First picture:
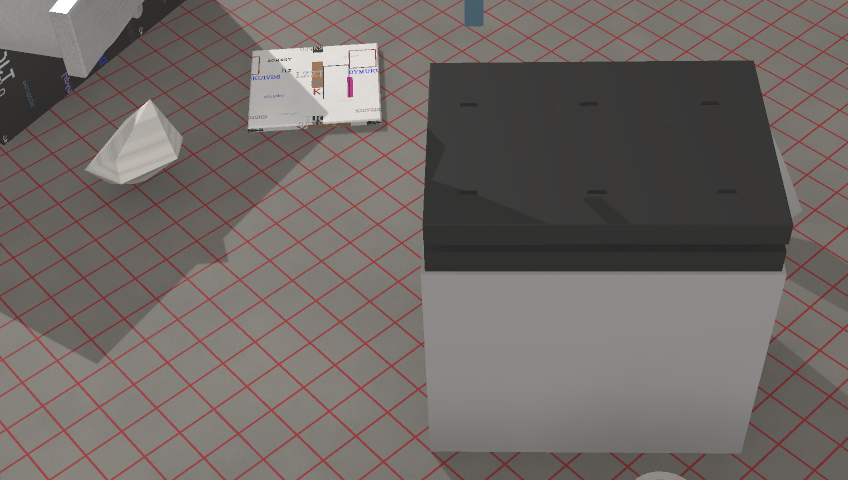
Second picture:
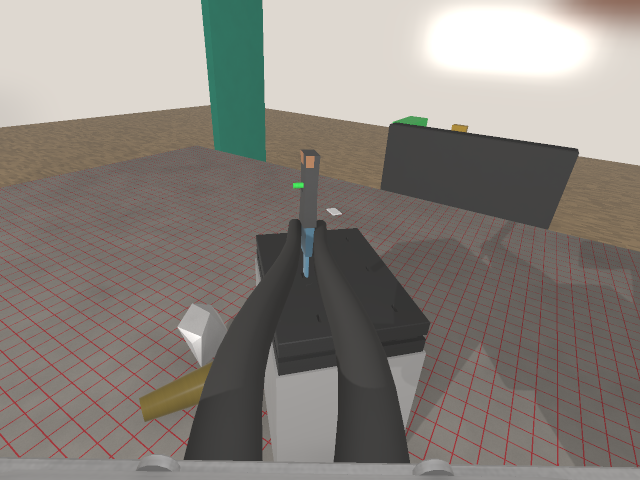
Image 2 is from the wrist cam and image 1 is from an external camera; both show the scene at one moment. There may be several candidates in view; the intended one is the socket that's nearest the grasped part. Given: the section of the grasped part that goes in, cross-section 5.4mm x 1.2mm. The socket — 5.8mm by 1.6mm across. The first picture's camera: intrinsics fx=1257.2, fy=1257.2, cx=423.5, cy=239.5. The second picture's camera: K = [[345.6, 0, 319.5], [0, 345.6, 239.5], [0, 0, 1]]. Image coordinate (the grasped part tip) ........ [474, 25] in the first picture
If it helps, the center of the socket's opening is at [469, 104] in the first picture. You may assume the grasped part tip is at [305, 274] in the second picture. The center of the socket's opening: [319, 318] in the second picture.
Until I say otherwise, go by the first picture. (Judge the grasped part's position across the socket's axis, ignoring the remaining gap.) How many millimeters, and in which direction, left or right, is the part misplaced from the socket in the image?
1.7 mm, right
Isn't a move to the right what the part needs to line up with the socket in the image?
No
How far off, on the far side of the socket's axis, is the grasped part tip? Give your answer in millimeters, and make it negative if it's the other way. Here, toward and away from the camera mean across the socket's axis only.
6.7
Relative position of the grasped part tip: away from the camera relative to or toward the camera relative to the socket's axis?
away
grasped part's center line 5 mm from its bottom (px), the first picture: [473, 10]
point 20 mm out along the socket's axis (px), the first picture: [468, 50]
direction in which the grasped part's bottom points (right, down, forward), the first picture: [0.03, 0.69, 0.72]
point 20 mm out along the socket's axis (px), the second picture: [321, 282]
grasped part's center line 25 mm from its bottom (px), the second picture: [307, 220]
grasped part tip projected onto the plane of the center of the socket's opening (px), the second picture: [303, 318]
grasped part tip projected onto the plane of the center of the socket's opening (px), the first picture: [474, 90]
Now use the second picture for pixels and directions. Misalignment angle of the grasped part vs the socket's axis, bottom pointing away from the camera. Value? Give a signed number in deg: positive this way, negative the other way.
0
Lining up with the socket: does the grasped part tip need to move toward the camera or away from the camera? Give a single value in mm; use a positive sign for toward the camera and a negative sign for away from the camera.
-0.3
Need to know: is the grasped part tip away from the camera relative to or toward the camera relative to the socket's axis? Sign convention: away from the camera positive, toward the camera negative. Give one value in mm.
-0.3
